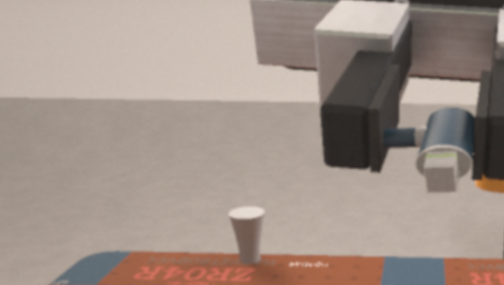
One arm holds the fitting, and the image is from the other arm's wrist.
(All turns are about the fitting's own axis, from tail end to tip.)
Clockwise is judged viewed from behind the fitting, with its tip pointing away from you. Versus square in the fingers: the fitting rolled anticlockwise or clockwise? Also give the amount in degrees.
clockwise, 7.4°
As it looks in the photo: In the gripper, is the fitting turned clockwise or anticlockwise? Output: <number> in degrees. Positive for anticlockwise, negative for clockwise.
7.4
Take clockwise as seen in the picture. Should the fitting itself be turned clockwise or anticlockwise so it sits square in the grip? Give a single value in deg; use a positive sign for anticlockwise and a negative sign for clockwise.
-7.4
